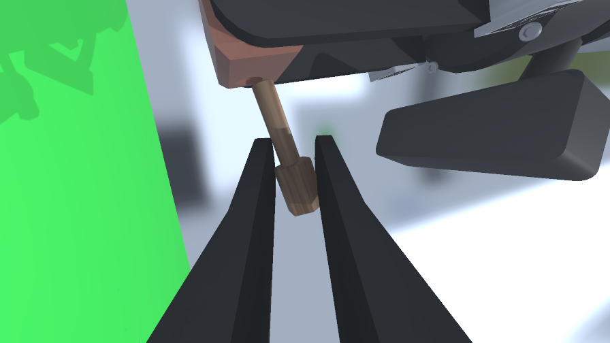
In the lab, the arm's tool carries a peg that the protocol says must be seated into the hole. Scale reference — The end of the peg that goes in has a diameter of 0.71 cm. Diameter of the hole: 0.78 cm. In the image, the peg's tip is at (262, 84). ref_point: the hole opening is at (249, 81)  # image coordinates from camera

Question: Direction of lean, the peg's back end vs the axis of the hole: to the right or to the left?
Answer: right

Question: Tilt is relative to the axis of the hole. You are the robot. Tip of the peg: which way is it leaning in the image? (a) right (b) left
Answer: b

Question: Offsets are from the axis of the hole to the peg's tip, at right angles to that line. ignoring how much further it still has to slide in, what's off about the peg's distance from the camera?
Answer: it's too far

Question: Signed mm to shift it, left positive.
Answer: 3.4 mm

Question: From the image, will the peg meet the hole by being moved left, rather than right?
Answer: Yes

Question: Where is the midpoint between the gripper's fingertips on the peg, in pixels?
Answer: (294, 153)

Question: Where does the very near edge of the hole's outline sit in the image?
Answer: (248, 77)

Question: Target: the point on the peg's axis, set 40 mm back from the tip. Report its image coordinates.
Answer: (303, 198)

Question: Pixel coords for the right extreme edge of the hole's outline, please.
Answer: (263, 78)

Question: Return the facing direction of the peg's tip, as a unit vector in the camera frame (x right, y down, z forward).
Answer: [-0.33, -0.92, -0.21]

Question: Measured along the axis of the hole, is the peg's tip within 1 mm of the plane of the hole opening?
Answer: yes

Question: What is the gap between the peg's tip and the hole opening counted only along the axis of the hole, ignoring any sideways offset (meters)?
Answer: 0.0005 m

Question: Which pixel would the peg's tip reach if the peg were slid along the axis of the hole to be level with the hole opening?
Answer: (261, 82)
